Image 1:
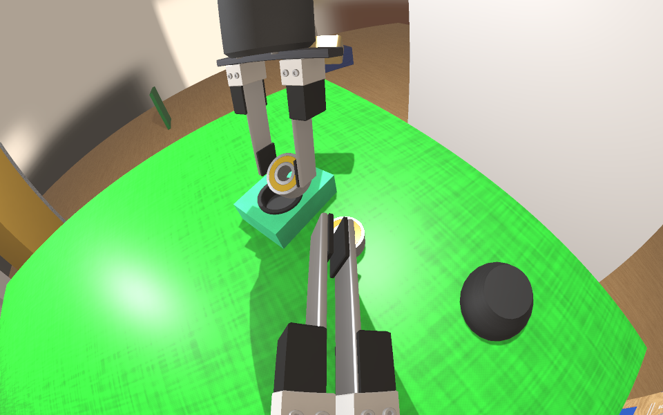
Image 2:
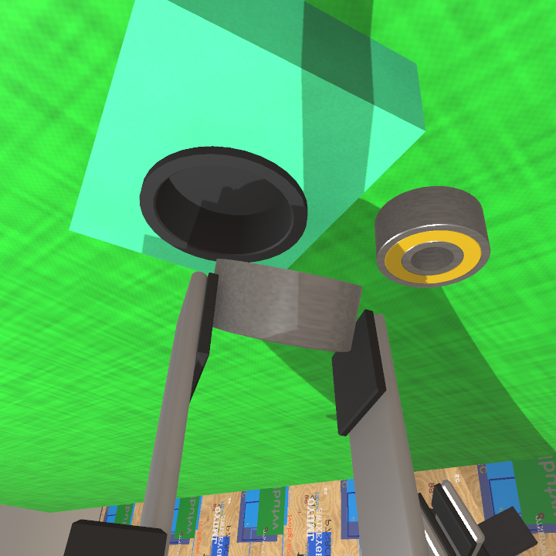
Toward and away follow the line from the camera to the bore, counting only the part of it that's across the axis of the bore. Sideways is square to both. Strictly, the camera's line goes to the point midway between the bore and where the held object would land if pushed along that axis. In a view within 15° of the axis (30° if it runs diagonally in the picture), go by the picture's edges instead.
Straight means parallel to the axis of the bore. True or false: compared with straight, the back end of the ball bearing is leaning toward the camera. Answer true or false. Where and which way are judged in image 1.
true

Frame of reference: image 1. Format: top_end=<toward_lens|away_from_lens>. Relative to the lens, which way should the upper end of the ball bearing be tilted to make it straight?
top_end=away_from_lens

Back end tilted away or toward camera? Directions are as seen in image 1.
toward

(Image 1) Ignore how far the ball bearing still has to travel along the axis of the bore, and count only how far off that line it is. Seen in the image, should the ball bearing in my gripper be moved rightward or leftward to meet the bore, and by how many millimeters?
Leftward, 17.7 mm

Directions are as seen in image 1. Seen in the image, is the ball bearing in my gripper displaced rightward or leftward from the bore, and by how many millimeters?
Rightward, 17.7 mm

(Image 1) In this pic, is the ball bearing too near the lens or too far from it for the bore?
Too near

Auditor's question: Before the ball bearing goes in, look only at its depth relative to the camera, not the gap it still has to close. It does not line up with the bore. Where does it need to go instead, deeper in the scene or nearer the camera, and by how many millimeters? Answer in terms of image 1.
Deeper in the scene, 8.1 mm

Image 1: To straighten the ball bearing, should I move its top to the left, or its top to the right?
Top to the right

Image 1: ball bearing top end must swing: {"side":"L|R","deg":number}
{"side":"R","deg":23}
